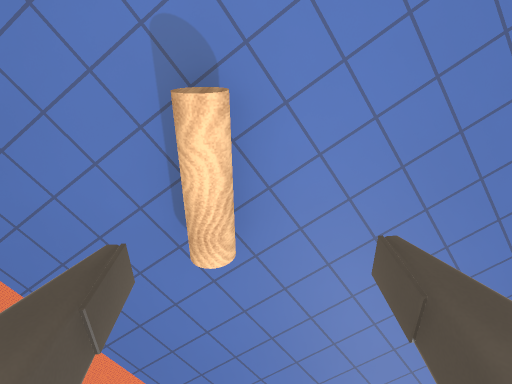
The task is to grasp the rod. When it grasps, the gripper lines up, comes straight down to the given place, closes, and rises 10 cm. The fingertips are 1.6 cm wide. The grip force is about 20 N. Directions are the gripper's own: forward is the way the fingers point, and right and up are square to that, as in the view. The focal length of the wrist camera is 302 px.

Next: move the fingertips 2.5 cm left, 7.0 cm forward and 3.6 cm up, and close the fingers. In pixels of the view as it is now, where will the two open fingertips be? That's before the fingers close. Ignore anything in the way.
(116, 113) and (280, 109)

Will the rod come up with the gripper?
Yes.

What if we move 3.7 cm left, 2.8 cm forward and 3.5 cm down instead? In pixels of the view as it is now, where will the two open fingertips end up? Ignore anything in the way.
(87, 288) and (261, 282)

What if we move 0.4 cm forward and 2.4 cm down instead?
(147, 307) and (360, 300)

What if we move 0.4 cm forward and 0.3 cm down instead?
(136, 264) and (368, 256)

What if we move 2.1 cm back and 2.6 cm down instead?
(123, 376) and (388, 366)
